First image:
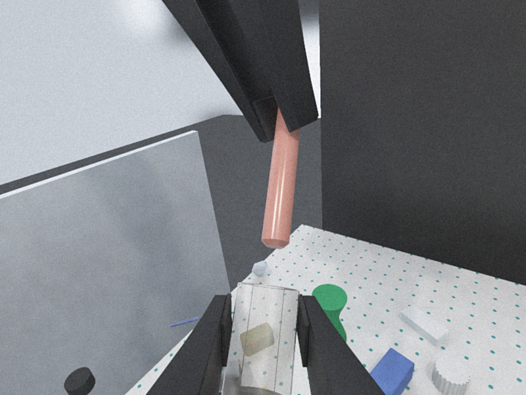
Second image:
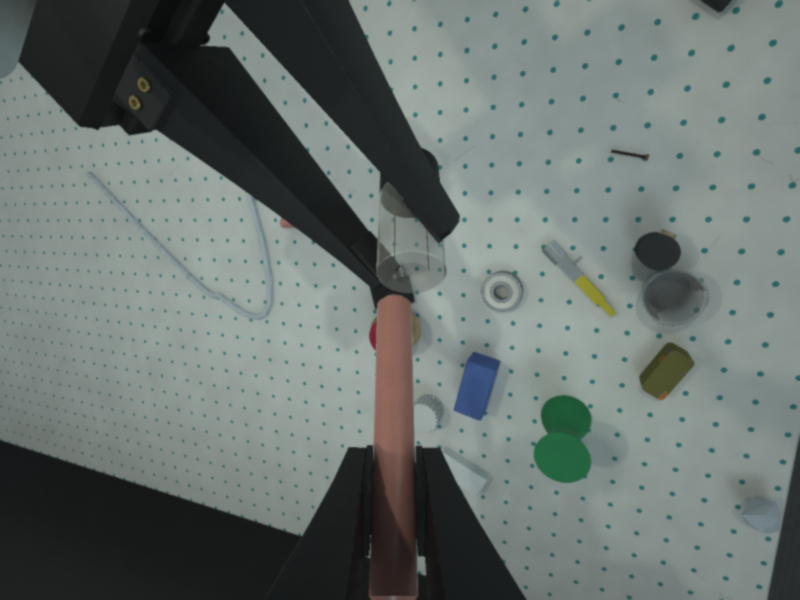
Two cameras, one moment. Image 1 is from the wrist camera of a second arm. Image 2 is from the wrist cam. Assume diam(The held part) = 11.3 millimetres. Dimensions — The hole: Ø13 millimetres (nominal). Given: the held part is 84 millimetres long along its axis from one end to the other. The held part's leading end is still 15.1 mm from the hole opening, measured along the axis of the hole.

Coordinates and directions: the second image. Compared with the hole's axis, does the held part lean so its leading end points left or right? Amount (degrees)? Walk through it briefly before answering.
Leading end at (394, 300)
50 mm back along its center line: (394, 454)
If it were straight, that would be at (393, 454)
The difference has a component of 0.8 px right
At about 3.69 px/mm, that's 0.8 / 3.69 = 0.2 mm
Its rear end leans asin(0.2 / 50) = 0° that way
Answer: 0°
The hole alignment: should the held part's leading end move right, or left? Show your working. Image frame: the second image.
Leading end at (394, 300), hole at (411, 273)
Gap along the axis ≈ 15.1 mm
Pushed straight in, it lands at (394, 265)
Its miss has a component of 16.8 px left
Scale that way ≈ 2.8 px/mm
Offset = 16.8 / 2.8 = 6.0 mm
Answer: right
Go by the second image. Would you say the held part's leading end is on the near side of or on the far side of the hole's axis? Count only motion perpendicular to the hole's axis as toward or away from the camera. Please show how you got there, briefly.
The second image: leading end at (394, 300), hole at (411, 273)
The first image: leading end at (274, 246), hole at (268, 286)
Let g be the gap along the axis, d the offset away from the second image's camera, and s the offset to the right in the second image
s ≈ -6.0 mm
In the second image it looks 8.8 mm out along the axis: 0.8 g + 0.6 d + 0.01 s = 8.8
In the first image it looks 15.4 mm out along the axis: 1.0 g - 0.03 d - 0.03 s = 15.4
Solving: g = 15.1 mm, d = -5.3 mm
Answer: near side
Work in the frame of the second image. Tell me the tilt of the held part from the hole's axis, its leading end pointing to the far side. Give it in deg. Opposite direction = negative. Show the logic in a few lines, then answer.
Leading end at (394, 300)
50 mm back along its center line: (394, 454)
If it were straight, that would be at (393, 454)
The difference has a component of 0.0 px to the far side
At about 0.98 px/mm, that's 0.0 / 0.98 = 0.0 mm
Its rear end leans asin(0.0 / 50) = 0° that way
Answer: 0
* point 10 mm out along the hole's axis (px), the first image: (271, 262)
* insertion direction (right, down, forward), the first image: [-0.13, 0.93, -0.33]
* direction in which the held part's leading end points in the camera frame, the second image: [0.00, -0.83, 0.56]
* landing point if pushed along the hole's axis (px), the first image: (270, 285)
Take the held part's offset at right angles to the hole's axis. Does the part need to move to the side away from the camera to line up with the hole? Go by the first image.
Yes
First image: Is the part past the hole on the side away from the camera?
No
